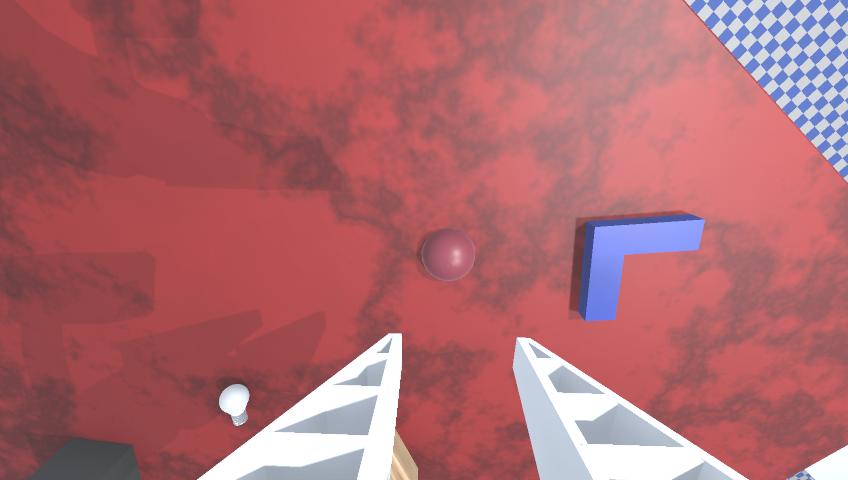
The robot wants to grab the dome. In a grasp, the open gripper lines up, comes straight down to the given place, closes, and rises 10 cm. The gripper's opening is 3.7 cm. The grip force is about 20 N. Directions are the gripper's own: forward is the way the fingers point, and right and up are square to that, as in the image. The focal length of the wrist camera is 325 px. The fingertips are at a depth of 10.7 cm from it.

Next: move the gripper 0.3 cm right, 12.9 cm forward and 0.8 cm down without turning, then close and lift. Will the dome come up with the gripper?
No
